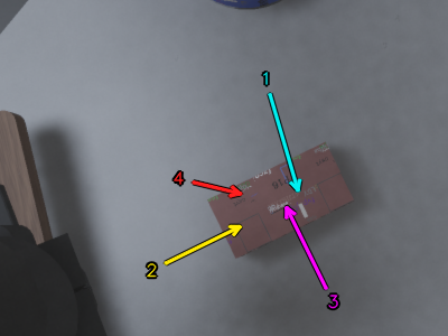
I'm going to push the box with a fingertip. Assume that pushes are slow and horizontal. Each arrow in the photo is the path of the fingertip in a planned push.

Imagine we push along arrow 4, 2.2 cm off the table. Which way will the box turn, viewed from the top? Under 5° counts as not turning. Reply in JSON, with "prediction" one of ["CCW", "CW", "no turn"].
{"prediction": "CCW"}
